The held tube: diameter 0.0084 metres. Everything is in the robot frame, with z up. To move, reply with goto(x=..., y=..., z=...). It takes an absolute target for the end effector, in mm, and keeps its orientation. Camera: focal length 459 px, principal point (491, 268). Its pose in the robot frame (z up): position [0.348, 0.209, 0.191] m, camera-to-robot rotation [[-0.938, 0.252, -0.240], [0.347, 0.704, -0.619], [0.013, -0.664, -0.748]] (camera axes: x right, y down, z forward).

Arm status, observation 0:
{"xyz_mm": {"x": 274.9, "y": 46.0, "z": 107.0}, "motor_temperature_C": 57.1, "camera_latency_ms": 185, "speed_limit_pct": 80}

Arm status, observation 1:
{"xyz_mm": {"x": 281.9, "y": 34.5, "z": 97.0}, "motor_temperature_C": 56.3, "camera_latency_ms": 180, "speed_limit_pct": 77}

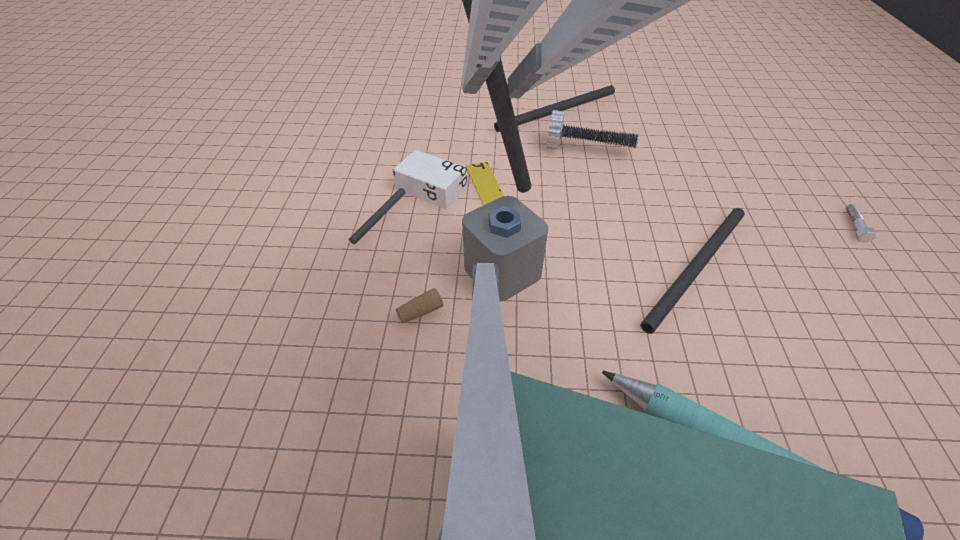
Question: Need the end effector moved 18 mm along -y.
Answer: goto(x=281.9, y=16.5, z=97.0)
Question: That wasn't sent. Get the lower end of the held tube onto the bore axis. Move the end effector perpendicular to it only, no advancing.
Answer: goto(x=298.2, y=47.7, z=97.0)
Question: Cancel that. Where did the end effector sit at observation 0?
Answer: {"x": 274.9, "y": 46.0, "z": 107.0}
